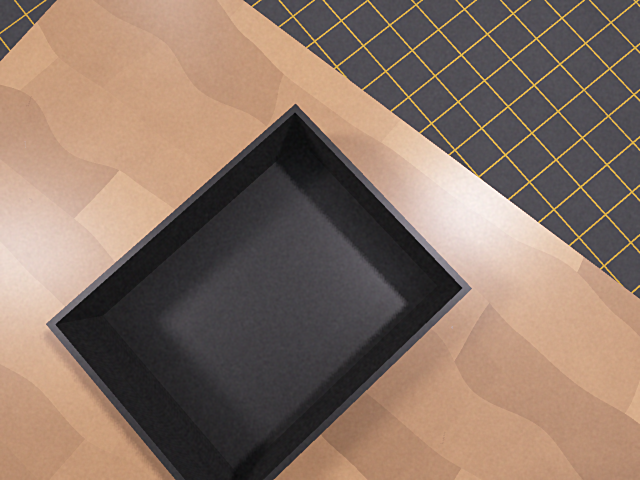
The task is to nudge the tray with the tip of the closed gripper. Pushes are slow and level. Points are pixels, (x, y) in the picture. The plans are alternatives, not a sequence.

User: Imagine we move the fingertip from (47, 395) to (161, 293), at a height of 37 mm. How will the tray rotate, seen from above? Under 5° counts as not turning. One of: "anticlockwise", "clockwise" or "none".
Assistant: clockwise

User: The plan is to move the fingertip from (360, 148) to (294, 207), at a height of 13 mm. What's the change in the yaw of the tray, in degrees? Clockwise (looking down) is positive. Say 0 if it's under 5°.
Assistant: -9

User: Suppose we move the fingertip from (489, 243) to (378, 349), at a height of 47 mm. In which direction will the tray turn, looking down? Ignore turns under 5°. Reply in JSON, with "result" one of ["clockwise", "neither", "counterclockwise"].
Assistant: {"result": "clockwise"}

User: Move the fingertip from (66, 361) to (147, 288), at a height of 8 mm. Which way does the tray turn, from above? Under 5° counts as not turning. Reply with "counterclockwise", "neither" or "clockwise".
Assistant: clockwise

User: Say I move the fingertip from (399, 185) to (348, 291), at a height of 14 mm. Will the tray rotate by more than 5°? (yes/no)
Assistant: yes
